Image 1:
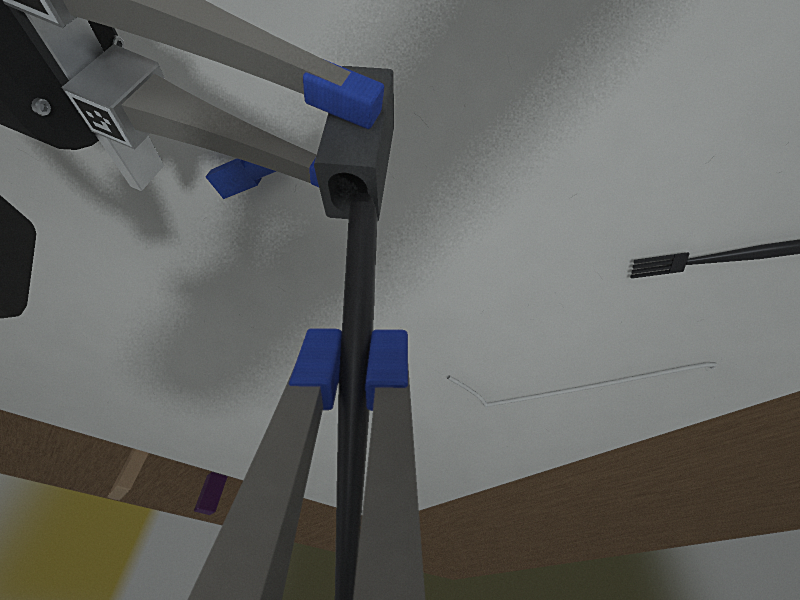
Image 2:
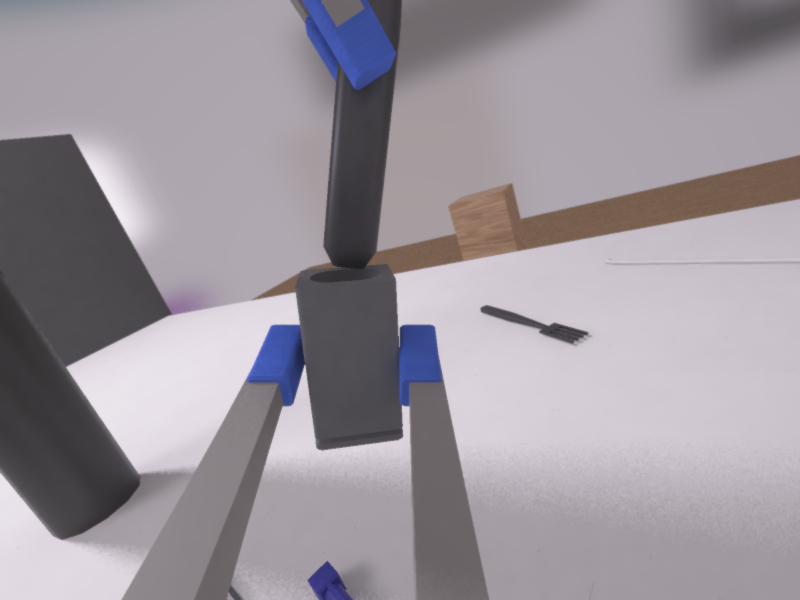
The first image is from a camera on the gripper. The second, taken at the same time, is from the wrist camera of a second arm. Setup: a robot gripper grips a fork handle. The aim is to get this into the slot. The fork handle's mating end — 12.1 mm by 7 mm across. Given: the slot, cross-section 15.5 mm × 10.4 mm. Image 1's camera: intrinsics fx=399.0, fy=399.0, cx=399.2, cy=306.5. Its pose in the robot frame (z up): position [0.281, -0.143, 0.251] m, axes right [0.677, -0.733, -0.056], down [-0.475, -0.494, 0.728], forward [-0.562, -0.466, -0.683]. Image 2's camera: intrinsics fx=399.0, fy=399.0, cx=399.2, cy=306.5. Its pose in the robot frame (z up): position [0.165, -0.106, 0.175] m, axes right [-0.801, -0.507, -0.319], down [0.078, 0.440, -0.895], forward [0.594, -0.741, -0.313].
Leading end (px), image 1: [364, 200]
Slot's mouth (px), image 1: [348, 194]
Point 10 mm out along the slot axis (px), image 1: [342, 224]
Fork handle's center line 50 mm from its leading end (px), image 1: [355, 391]
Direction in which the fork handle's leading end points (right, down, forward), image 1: [0.02, -0.96, 0.29]
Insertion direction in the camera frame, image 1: [0.10, -0.89, 0.45]
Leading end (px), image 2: [348, 266]
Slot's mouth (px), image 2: [345, 275]
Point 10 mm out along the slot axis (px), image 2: [341, 229]
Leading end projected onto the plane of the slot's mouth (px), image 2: [348, 270]
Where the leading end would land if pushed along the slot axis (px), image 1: [364, 198]

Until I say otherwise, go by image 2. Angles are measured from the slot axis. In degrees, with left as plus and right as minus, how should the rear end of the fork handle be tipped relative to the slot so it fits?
+10.1°

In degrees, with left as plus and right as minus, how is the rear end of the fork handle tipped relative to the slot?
-10.1°

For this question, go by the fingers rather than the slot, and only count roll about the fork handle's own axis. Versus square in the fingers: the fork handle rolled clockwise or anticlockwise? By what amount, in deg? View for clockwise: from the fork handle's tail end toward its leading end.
0.0 degrees

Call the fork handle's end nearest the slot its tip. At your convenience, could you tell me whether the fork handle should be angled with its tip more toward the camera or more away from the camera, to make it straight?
Away

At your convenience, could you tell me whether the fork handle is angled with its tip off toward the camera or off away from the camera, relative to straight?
Toward

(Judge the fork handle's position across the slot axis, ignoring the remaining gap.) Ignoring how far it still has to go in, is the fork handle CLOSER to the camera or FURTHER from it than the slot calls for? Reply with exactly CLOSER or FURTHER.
FURTHER

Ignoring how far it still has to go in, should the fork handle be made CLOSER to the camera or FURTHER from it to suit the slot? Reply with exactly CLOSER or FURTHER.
CLOSER

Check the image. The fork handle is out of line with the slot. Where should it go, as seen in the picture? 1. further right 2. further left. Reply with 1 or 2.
2

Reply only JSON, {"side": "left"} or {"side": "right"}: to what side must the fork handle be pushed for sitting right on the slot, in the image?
{"side": "left"}
